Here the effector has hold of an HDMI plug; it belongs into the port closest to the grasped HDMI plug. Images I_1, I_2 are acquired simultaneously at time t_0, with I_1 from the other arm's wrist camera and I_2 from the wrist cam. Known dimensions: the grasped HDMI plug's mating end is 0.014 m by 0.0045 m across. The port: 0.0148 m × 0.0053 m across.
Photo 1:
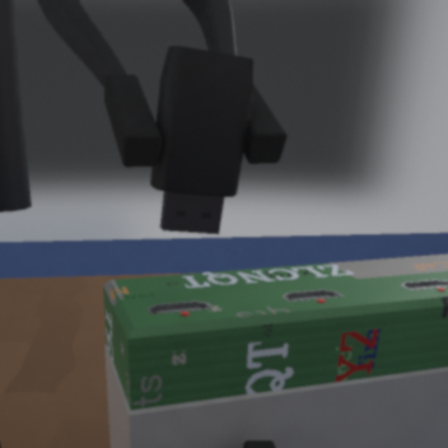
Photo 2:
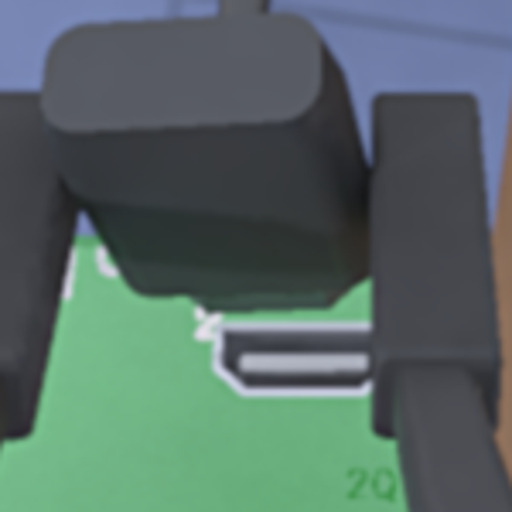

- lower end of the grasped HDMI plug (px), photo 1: [188, 230]
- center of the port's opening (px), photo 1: [179, 307]
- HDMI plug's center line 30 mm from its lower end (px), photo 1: [206, 92]
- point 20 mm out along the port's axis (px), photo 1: [179, 227]
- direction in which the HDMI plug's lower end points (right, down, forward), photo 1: [-0.12, 0.92, 0.38]
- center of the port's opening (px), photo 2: [304, 358]
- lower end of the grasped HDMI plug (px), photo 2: [270, 286]
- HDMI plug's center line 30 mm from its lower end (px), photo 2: [202, 121]
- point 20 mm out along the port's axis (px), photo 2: [299, 274]
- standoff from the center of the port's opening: 18.9 mm
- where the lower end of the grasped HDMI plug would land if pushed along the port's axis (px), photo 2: [277, 364]
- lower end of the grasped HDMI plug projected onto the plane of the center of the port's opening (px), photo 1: [187, 305]
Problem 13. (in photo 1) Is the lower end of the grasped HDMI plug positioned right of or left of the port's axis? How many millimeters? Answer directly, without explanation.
right, 2.1 mm
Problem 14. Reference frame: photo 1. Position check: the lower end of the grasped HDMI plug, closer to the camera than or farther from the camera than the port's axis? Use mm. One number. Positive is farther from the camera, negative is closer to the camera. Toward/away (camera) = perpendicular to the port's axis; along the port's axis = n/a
1.1
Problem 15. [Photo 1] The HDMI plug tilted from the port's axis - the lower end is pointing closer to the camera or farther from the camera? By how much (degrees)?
closer, 2°
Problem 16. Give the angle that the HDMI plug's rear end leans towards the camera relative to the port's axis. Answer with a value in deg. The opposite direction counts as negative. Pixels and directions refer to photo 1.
-2
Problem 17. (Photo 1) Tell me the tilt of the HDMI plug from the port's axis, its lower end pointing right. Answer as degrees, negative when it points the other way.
-7
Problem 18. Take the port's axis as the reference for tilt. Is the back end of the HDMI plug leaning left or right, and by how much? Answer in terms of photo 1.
Right, 7°
